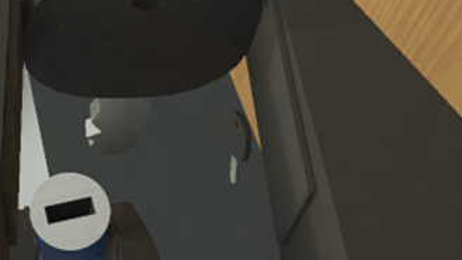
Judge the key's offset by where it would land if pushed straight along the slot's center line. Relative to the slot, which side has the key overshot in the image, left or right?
Right
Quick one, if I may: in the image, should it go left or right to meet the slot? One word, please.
left
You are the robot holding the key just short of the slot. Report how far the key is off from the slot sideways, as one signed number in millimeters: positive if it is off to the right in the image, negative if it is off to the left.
+5.3 mm
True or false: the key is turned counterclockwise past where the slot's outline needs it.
False
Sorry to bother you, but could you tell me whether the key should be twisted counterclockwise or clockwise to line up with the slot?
Counterclockwise
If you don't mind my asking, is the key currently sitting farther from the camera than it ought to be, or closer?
farther
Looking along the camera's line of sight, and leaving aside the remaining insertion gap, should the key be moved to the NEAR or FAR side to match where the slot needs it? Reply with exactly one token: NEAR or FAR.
NEAR
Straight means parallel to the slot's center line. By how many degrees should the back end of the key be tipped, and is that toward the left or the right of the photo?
3°, toward the left.
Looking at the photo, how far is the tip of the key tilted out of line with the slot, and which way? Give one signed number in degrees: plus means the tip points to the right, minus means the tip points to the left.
-3°
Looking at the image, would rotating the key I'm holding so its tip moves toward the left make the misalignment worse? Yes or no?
Yes
